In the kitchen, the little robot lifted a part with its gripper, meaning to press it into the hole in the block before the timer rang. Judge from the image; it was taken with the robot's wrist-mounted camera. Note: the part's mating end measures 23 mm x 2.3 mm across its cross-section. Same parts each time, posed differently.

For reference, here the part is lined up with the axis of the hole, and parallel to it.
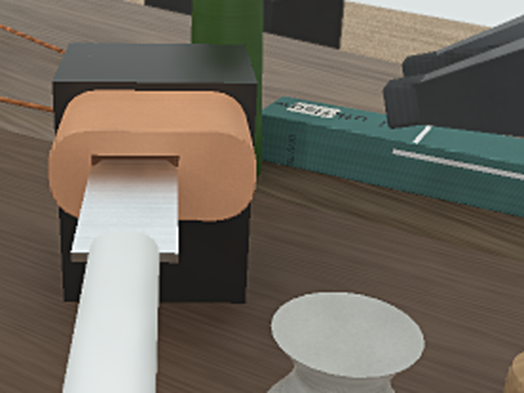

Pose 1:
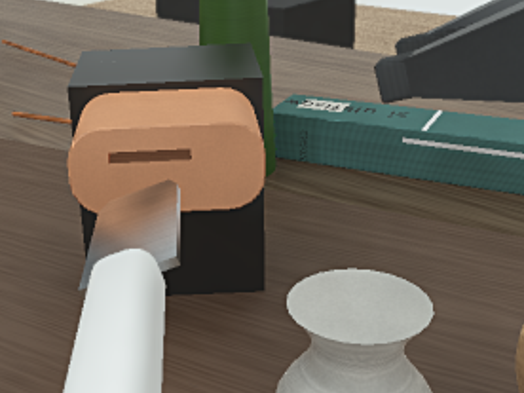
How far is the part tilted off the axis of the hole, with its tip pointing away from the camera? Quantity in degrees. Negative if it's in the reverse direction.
3
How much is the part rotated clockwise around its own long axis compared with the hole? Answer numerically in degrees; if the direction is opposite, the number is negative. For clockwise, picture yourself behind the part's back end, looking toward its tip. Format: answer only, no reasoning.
-18
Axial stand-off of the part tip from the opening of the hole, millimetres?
12.0 mm

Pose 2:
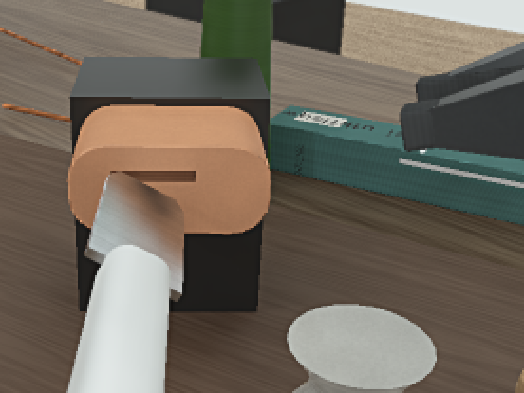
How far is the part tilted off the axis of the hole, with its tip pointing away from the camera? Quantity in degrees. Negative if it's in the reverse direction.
3
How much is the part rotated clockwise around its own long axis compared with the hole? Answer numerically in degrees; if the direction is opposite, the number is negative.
28
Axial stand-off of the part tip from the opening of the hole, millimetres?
4.0 mm

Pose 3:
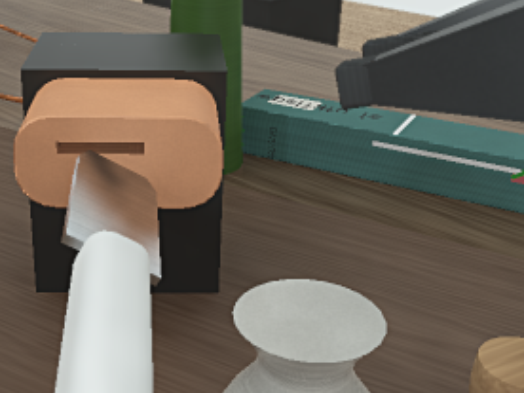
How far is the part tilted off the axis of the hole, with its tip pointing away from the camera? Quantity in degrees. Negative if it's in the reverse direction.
1
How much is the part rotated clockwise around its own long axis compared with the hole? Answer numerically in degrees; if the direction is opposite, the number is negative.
29
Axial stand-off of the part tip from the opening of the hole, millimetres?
0.4 mm
